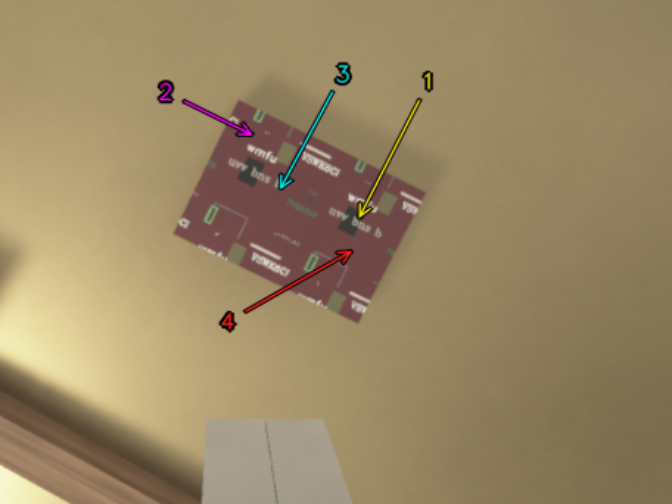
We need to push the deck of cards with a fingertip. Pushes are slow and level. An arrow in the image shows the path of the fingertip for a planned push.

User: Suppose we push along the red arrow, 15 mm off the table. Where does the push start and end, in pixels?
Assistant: From [245, 311] to [350, 251]

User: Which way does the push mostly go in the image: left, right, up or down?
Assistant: right

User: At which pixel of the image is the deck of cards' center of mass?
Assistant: [296, 211]

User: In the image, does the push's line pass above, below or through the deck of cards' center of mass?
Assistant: Below it

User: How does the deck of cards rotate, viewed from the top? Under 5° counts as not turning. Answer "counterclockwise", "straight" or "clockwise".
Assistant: counterclockwise
